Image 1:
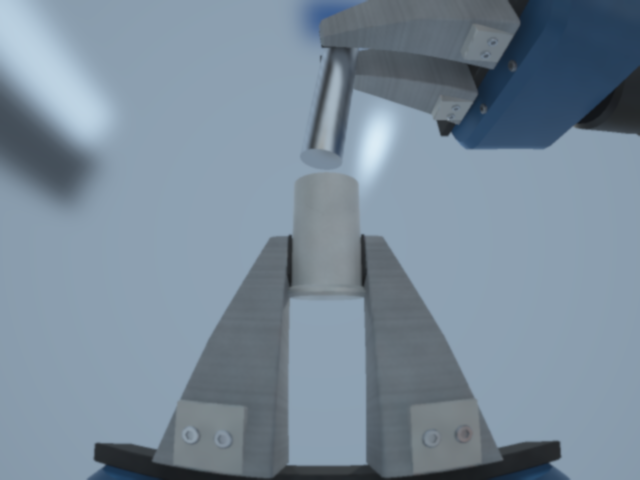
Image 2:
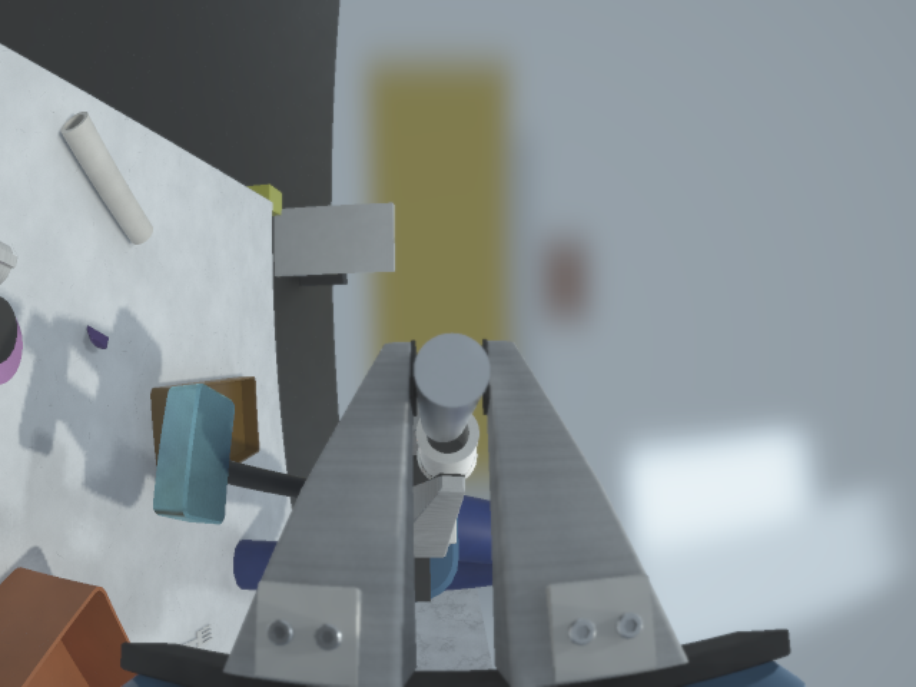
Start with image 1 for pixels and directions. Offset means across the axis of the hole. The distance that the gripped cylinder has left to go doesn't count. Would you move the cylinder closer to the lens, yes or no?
No
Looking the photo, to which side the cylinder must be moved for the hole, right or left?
Right
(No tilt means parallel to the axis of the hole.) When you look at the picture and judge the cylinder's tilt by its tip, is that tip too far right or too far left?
The tip is too far left.
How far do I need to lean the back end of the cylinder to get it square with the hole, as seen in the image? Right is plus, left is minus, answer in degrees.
-8.7°
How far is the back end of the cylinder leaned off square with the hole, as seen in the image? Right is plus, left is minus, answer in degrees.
8.7°
